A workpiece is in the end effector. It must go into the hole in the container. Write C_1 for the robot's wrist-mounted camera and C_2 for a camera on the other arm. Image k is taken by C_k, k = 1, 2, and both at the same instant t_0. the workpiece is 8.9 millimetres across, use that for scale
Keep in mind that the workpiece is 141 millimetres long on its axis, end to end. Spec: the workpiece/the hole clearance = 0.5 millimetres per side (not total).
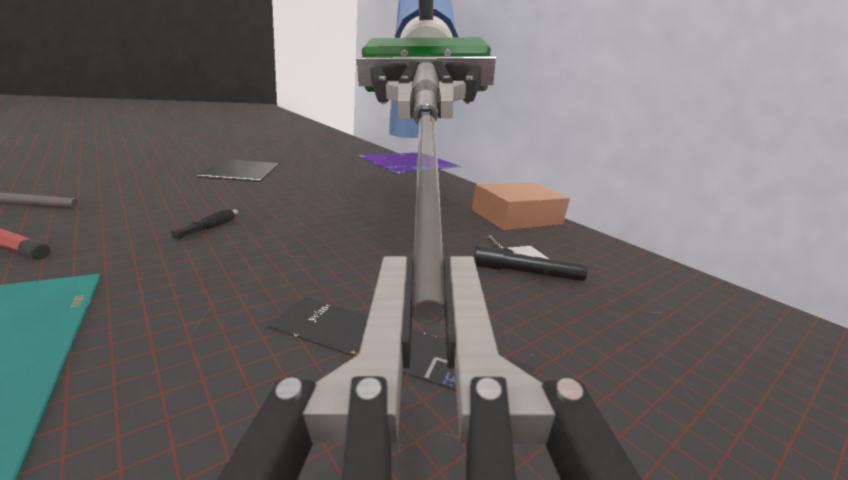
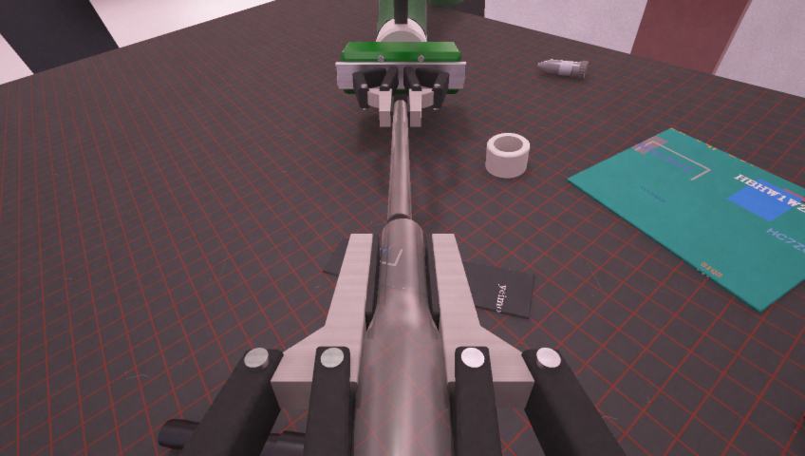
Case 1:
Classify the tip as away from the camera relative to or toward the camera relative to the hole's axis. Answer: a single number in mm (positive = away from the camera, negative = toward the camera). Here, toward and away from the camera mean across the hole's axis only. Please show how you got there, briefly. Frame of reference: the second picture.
The second picture: tip at (399, 223), hole at (402, 234)
The first picture: tip at (427, 123), hole at (425, 116)
Let g be the gap along the axis, d the offset away from the second picture's camera, and s the offset to the right in the second picture
s ≈ -1.0 mm
In the second picture it looks 3.8 mm out along the axis: 0.59 g - 0.8 d - 0.01 s = 3.8
In the first picture it looks 3.6 mm out along the axis: 0.29 g + 0.96 d + 0.03 s = 3.6
Solving: g = 8.2 mm, d = 1.3 mm
Answer: 1.3
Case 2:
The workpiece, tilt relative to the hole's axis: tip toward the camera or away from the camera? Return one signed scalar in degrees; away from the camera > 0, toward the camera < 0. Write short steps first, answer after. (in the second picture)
Tip at (399, 223)
50 mm back along its center line: (399, 164)
If it were straight, that would be at (400, 161)
The difference has a component of 2.2 px away from the camera
At about 1.98 px/mm, that's 2.2 / 1.98 = 1.1 mm
Its back end leans asin(1.1 / 50) = 1° that way, so its tip points toward the camera
Answer: -1
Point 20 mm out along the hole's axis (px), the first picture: (425, 127)
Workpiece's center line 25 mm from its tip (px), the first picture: (427, 140)
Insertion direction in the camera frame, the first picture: [0.01, -0.56, 0.83]
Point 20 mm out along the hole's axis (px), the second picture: (402, 202)
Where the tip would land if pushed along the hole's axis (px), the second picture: (399, 237)
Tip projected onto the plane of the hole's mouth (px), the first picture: (427, 118)
